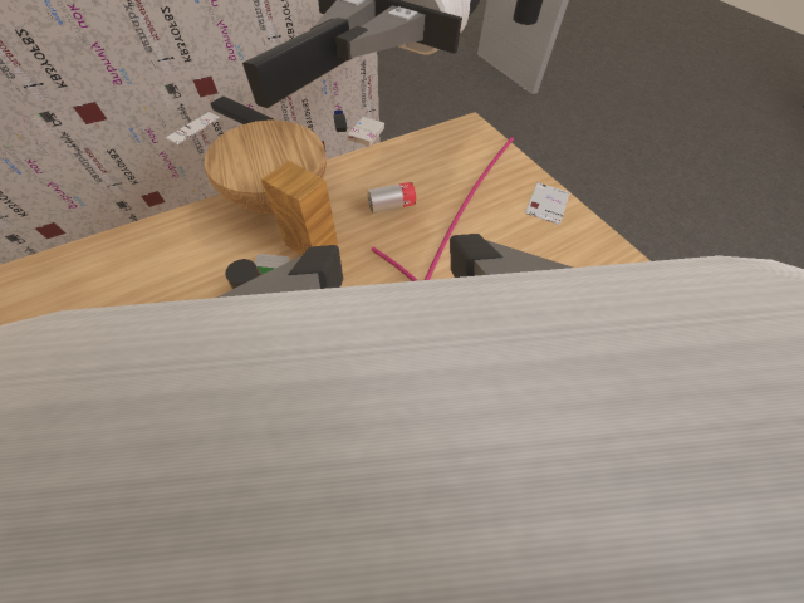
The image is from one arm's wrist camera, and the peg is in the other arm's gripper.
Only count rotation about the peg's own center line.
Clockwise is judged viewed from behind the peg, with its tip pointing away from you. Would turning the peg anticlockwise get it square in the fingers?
yes
